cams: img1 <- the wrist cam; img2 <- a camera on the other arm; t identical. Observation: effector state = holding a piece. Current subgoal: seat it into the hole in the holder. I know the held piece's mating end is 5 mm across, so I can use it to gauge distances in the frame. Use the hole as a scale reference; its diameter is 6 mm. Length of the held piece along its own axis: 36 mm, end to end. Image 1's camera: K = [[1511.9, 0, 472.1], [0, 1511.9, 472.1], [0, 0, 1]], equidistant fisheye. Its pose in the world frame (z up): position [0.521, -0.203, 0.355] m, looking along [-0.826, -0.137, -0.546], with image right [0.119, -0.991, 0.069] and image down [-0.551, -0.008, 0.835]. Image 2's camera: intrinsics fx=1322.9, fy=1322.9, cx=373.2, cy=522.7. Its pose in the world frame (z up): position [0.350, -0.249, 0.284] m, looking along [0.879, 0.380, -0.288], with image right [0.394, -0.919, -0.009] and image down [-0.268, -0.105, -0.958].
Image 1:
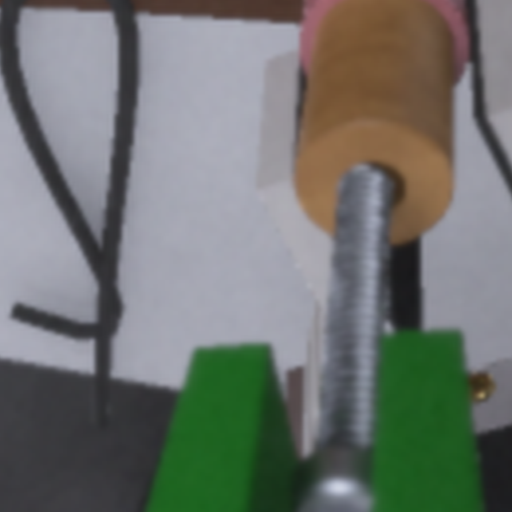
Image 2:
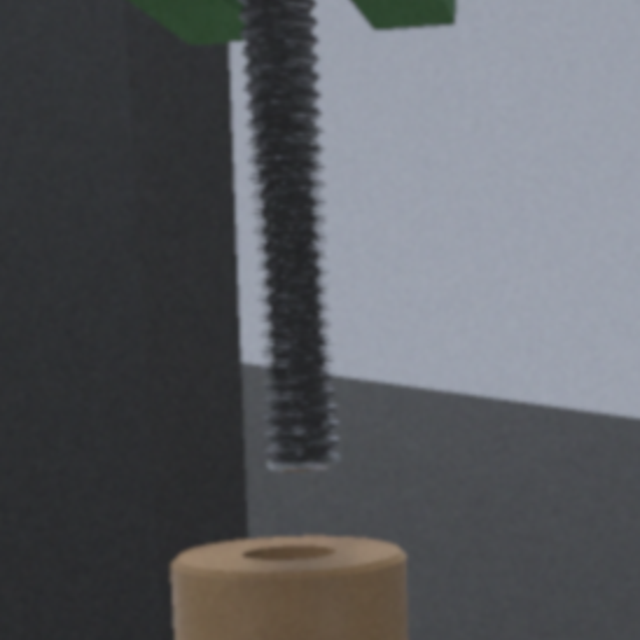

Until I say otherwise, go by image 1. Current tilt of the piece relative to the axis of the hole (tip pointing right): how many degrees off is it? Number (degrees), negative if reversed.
0
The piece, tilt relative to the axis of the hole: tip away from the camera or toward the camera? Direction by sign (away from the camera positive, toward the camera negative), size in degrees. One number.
-3
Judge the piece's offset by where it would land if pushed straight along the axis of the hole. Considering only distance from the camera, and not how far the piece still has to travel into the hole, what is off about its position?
It is too close to the camera
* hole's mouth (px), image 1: [373, 187]
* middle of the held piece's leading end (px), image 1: [365, 185]
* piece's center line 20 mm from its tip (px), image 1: [354, 352]
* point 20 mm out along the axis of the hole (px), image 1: [363, 336]
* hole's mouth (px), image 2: [289, 552]
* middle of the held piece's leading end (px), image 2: [303, 466]
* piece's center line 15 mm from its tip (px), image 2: [290, 233]
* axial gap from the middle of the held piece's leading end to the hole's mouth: 5.1 mm
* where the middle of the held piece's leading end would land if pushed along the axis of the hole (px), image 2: [306, 542]
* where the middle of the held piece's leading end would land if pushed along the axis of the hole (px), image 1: [368, 151]
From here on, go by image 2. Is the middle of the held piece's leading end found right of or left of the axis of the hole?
right
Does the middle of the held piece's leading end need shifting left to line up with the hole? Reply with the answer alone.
yes
